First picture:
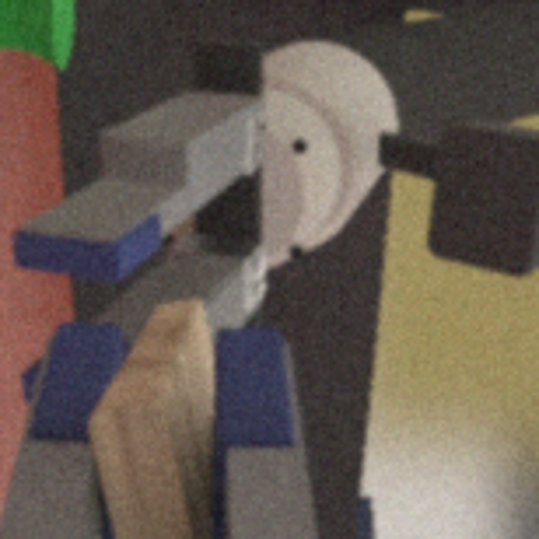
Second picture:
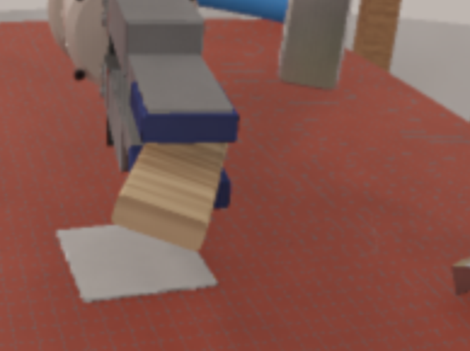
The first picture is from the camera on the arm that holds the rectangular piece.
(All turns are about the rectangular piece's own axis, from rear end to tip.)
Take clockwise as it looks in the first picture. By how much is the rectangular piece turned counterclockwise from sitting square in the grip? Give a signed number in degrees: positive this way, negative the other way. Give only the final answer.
13

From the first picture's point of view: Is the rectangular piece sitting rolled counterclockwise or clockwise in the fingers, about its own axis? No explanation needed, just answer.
counterclockwise

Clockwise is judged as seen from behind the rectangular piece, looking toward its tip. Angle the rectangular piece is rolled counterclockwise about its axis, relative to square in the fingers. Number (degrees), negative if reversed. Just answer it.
13
